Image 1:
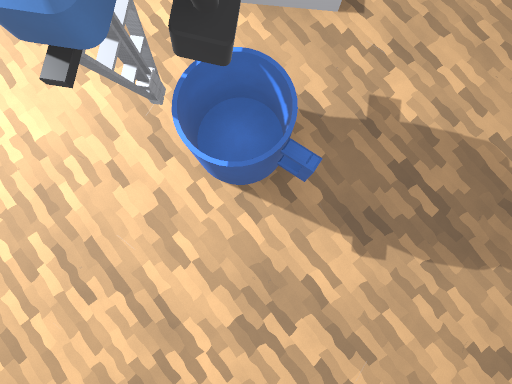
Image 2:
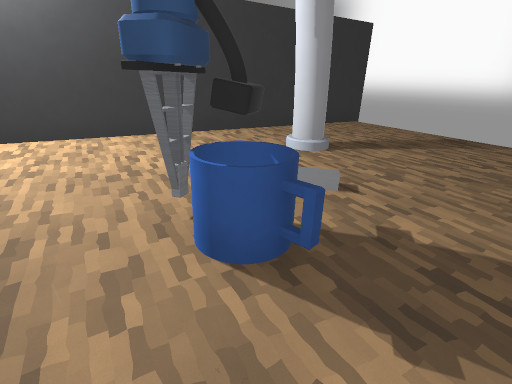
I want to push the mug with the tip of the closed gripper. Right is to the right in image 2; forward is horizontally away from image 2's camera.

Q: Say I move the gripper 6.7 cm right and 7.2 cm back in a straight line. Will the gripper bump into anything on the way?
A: Yes
